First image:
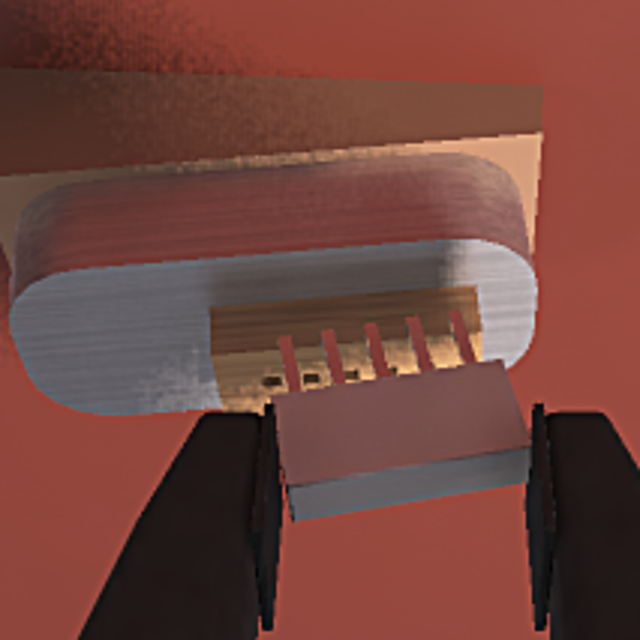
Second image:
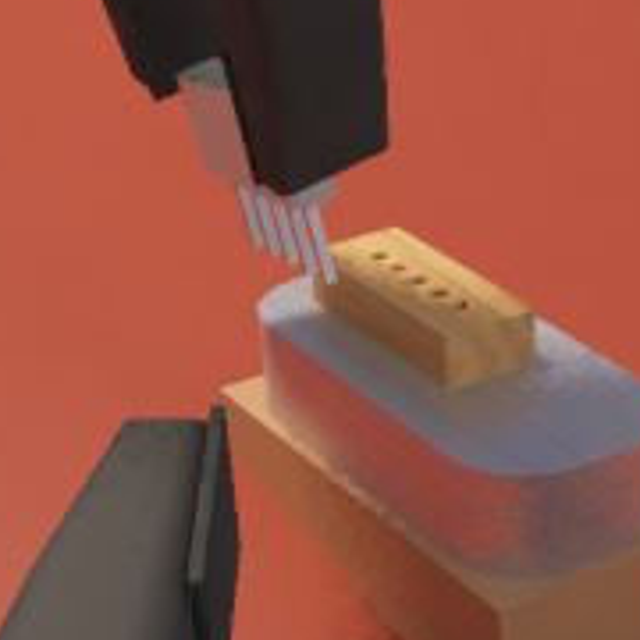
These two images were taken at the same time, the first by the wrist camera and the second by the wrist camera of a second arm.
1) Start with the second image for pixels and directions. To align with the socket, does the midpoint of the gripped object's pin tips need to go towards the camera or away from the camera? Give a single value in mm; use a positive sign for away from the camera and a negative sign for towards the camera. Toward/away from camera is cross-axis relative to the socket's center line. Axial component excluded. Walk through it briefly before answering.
The second image: leading end at (292, 262), socket at (419, 279)
The first image: leading end at (369, 327), socket at (350, 376)
Let g be the gap along the axis, d the offset away from the second image's camera, and s the offset to the right in the second image
s ≈ -16.9 mm
In the second image it looks 2.7 mm out along the axis: 0.91 g + 0.41 d + 0.01 s = 2.7
In the first image it looks 2.8 mm across the axis (right is positive): 0.87 d - 0.5 s = 2.8
Solving: g = 6.1 mm, d = -6.5 mm
Answer: 6.5

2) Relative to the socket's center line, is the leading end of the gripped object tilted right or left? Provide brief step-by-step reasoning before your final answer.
Leading end at (292, 262)
10 mm back along its center line: (272, 193)
If it were straight, that would be at (287, 191)
The difference has a component of 14.9 px left
At about 7.74 px/mm, that's 14.9 / 7.74 = 1.9 mm
Its rear end leans asin(1.9 / 10) = 11° that way, so its leading end points right
Answer: right

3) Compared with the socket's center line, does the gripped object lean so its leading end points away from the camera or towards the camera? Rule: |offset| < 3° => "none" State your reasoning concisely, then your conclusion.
Leading end at (292, 262)
10 mm back along its center line: (272, 193)
If it were straight, that would be at (287, 191)
The difference has a component of 0.5 px away from the camera
At about 2.9 px/mm, that's 0.5 / 2.9 = 0.2 mm
Its rear end leans asin(0.2 / 10) = 1° that way, so its leading end points towards the camera
Answer: none

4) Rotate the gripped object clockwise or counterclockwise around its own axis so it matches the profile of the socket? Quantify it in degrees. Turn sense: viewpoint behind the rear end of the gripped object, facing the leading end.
counterclockwise, 1°
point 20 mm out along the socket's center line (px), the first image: (361, 506)
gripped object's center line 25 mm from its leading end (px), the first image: (411, 482)
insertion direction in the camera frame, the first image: [-0.09, -0.84, 0.54]
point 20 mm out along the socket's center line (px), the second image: (414, 139)
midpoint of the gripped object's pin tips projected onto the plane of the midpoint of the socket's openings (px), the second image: (295, 304)
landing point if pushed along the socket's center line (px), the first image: (365, 287)

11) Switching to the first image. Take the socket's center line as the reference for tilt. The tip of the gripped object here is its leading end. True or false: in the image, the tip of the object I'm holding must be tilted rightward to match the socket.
True

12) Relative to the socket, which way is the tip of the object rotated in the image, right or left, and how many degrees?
Left, 6 degrees
